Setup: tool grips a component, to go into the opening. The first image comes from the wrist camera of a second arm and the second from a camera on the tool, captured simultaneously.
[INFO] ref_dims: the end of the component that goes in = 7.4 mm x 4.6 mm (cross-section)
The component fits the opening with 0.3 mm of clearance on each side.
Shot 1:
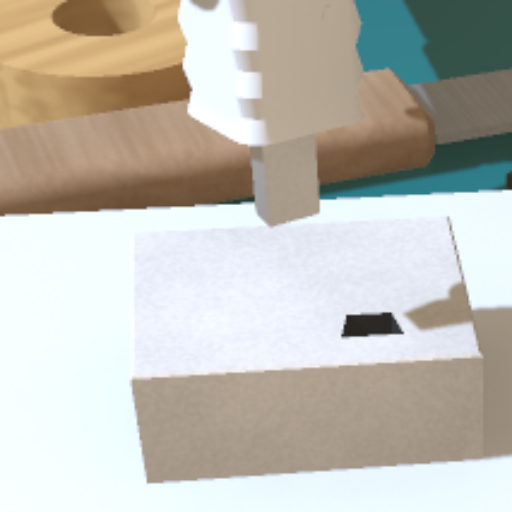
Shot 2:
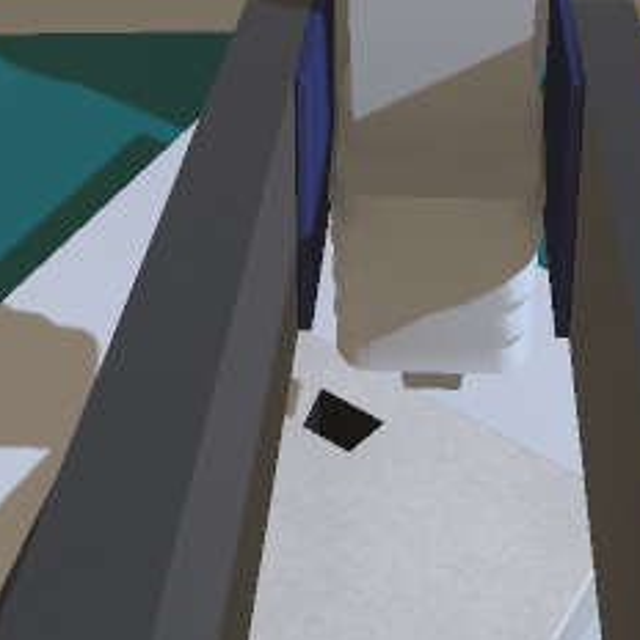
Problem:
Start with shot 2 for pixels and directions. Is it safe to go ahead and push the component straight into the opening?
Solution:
No. Tilt the component's upper end 3° right and 6° to the far side, pivoting on its tip. Twist it 30° clockwise, as seen from its upper end. Shift the component 8.9 mm left and 4.6 mm to the far side. Then guide it straight in.
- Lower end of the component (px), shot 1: (284, 214)
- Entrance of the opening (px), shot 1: (370, 324)
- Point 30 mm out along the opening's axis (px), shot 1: (360, 107)
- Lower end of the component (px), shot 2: (432, 369)
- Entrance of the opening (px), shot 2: (339, 422)
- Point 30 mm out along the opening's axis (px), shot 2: (351, 233)
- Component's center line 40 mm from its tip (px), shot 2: (439, 98)
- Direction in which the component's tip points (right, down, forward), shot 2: [-0.03, 0.68, 0.73]
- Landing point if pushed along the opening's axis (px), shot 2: (420, 465)
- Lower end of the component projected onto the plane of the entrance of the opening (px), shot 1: (293, 329)
